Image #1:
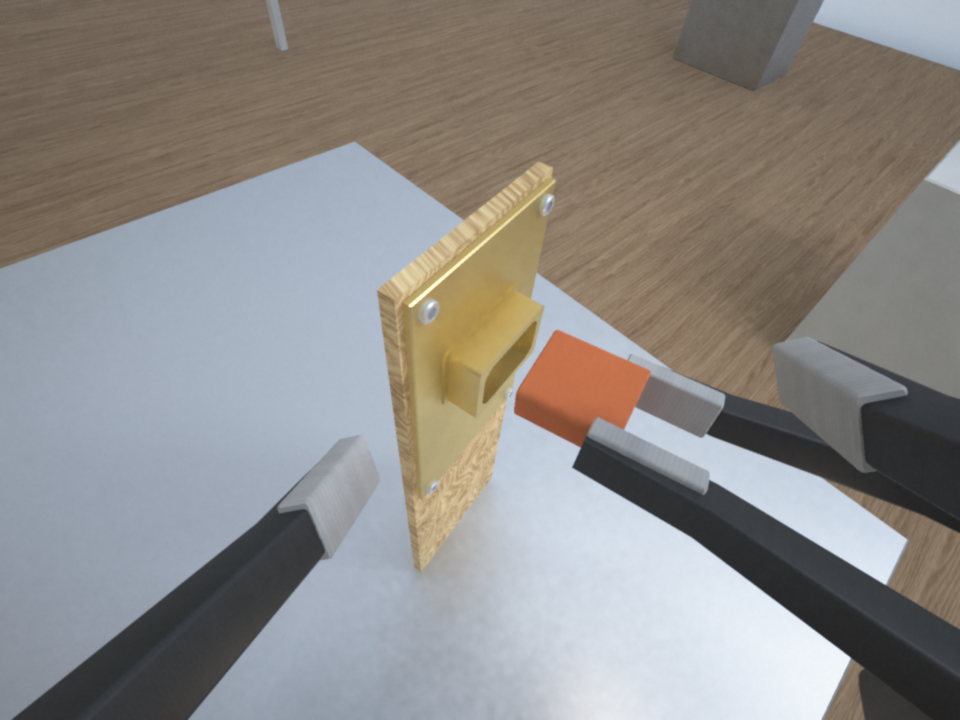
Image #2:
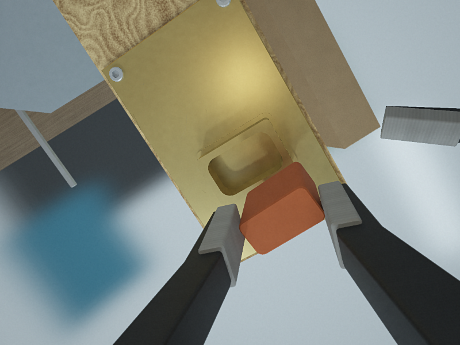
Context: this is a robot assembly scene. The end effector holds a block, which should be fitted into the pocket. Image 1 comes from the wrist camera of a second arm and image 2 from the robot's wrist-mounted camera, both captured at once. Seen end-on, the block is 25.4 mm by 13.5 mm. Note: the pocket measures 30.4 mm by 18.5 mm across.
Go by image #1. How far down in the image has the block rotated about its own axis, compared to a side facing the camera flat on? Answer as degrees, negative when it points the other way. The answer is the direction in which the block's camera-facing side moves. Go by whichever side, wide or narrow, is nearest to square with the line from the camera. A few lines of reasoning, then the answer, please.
Across its leading end, its midline runs from (514, 403) to (553, 340)
Square to the camera, that would run from (516, 409) to (553, 331)
So it's rolled about 32° up in the image
Answer: -32
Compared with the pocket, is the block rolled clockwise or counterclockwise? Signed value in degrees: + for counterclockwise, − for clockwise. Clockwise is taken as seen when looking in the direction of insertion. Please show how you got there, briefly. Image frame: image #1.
Across its leading end, its midline runs from (514, 403) to (553, 340)
Matched to the pocket, that would run from (515, 401) to (553, 343)
So it's rolled about 6° counterclockwise
Answer: 6
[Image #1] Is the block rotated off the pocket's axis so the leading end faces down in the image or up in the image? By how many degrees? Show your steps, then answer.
Leading end at (535, 370)
20 mm back along its center line: (600, 402)
If it were straight, that would be at (597, 406)
The difference has a component of 5.7 px up in the image
At about 3.68 px/mm, that's 5.7 / 3.68 = 1.5 mm
Its rear end leans asin(1.5 / 20) = 4° that way, so its leading end points down in the image
Answer: Down, 4 deg
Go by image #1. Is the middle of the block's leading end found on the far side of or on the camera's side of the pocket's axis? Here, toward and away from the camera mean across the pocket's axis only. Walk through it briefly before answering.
Image #1: leading end at (535, 370), pocket at (510, 362)
Image #2: leading end at (280, 190), pocket at (244, 164)
Let g be the gap along the axis, d the offset away from image #1's camera, and s the offset downward in image #1
s ≈ -1.5 mm
In image #1 it looks 7.3 mm out along the axis: 0.97 g + 0.26 d = 7.3
In image #2 it looks 15.6 mm across the axis (right is positive): -0.98 d + 0.2 s = 15.6
Solving: g = 11.9 mm, d = -16.2 mm
Answer: Camera's side
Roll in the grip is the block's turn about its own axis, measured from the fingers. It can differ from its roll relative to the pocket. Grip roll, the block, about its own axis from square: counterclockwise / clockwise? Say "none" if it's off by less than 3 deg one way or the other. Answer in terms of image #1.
Counterclockwise
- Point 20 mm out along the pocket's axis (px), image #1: (564, 393)
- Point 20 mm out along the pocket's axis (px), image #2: (242, 176)
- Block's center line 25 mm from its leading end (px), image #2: (280, 217)
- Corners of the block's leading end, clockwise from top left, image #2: (245, 194), (297, 160), (316, 186), (264, 218)
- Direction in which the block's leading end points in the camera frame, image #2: [0.14, -0.30, 0.94]
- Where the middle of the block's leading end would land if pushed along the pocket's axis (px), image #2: (278, 182)
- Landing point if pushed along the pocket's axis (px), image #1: (500, 350)
